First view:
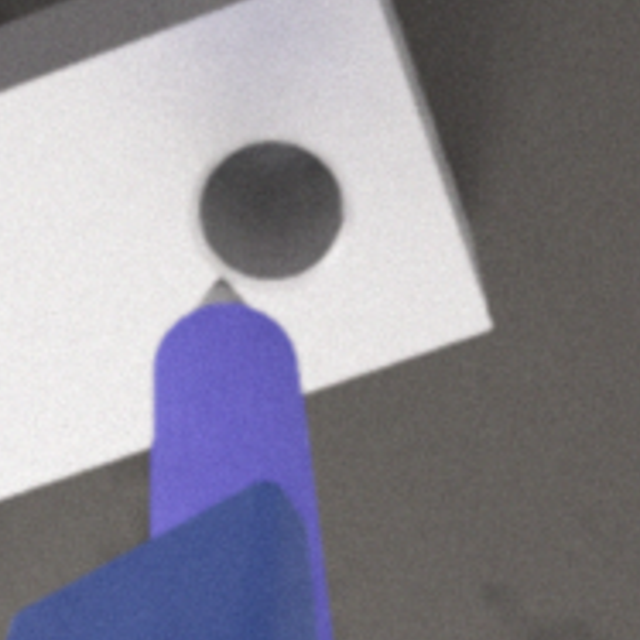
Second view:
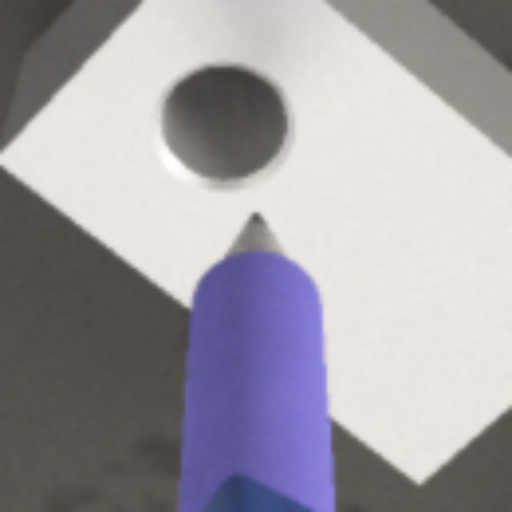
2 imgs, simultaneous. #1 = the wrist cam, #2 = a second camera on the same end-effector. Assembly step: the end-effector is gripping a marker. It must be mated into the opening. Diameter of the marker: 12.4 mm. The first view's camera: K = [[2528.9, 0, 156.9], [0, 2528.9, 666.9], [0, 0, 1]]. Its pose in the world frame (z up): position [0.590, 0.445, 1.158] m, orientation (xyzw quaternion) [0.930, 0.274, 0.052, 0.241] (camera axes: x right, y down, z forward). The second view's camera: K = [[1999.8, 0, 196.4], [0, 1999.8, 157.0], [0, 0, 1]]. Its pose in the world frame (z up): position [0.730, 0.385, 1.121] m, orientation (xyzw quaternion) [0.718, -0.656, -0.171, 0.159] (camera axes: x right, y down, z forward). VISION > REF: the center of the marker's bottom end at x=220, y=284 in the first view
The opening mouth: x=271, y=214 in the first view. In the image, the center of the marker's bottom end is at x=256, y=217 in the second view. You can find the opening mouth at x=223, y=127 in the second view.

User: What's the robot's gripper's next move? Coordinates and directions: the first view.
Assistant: Swing the marker's rear end 2° left, pivoting on its leading end. Shift the marker 4.6 mm right and 1.8 mm towards the camera. Then guide it straight in.
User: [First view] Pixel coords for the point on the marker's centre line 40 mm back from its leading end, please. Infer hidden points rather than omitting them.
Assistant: x=231, y=477
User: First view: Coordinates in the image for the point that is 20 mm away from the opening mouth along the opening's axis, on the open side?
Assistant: x=272, y=286
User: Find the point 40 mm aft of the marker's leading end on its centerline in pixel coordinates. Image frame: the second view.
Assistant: x=256, y=423
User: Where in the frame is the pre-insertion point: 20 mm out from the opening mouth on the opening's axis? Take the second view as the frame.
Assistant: x=218, y=215
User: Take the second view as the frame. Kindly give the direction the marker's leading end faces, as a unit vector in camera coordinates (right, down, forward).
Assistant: [0.03, -0.41, 0.91]
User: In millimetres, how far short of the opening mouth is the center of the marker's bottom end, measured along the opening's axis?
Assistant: 14.4 mm
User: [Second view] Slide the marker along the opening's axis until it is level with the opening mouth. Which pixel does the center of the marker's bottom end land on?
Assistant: x=257, y=154
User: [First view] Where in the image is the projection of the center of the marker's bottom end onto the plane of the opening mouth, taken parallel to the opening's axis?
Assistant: x=222, y=232
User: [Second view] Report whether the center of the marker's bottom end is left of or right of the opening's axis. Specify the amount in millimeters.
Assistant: Right, 3.8 mm
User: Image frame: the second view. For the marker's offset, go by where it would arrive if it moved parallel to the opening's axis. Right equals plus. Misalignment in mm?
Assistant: 3.8 mm
